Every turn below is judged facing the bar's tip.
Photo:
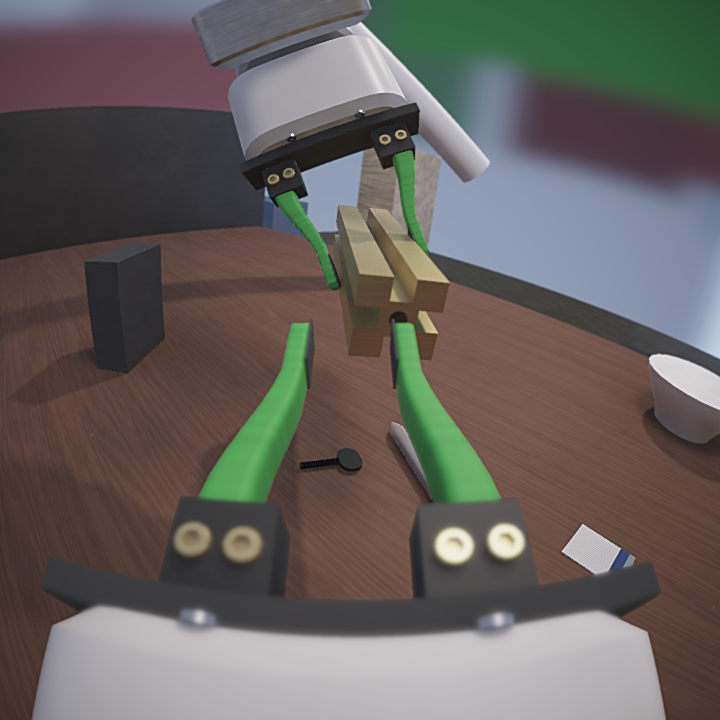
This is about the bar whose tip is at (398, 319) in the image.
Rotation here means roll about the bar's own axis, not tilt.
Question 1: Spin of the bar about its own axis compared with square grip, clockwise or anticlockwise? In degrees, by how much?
clockwise, 26.0 degrees
